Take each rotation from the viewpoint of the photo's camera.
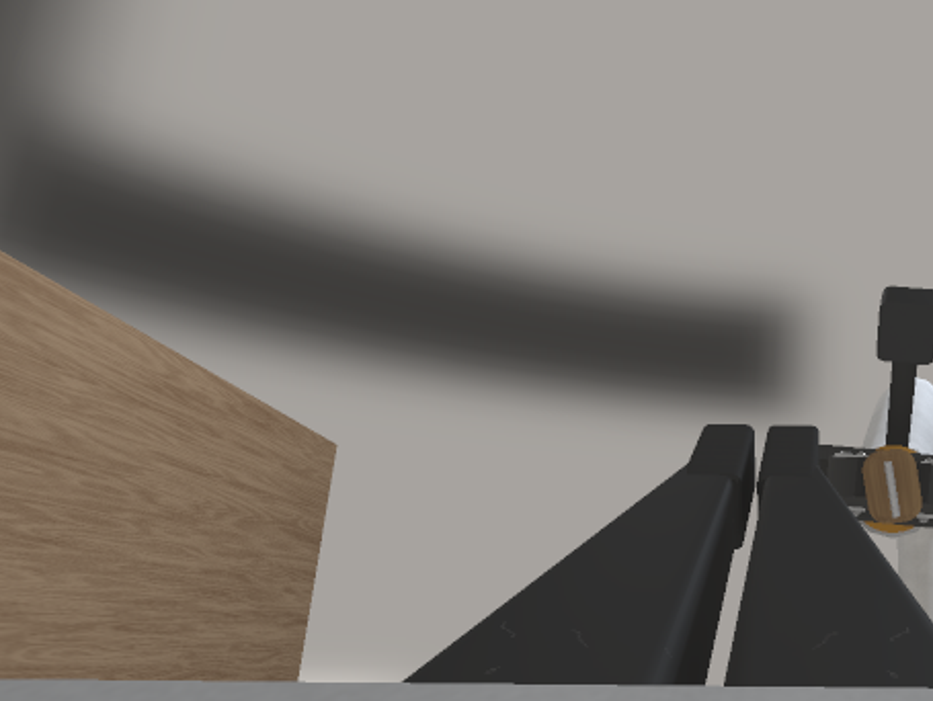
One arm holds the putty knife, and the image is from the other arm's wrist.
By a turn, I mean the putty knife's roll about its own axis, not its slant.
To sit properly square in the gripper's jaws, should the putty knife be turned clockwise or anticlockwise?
clockwise
